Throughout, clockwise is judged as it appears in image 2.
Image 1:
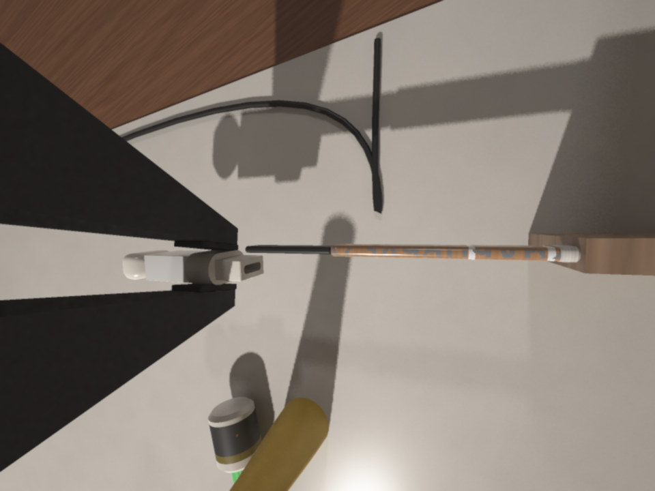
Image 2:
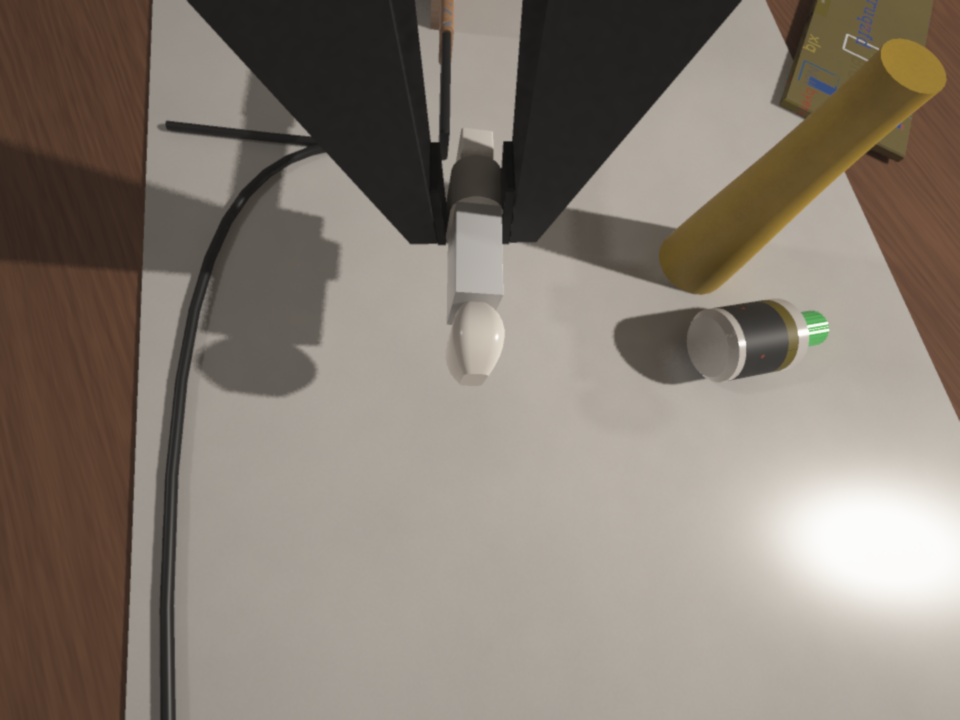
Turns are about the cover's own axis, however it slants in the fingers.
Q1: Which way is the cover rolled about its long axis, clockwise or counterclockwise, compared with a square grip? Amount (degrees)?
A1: 9° clockwise

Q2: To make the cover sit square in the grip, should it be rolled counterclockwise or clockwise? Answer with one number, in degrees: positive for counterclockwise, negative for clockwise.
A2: 9

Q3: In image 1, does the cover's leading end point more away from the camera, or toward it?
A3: Toward
